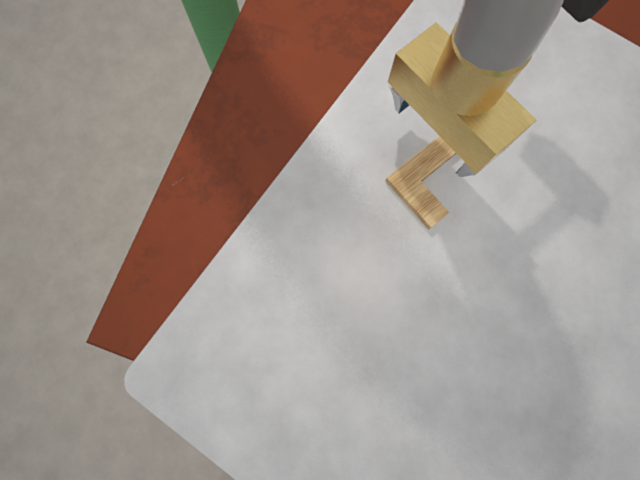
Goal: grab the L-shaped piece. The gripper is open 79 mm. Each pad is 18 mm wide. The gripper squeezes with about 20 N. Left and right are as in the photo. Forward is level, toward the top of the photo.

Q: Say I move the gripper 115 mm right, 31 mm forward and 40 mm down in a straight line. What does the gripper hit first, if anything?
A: The table
